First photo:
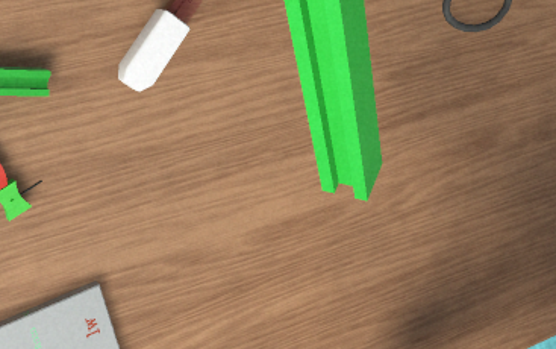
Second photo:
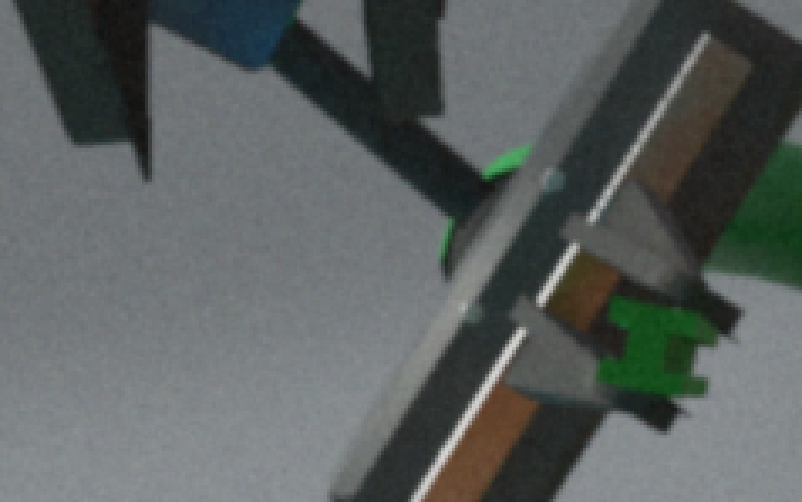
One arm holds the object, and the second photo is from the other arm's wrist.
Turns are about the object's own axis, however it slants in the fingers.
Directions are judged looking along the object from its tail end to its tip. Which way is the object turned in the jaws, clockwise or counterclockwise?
Clockwise

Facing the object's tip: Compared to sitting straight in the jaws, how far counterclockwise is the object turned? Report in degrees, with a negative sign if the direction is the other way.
+20
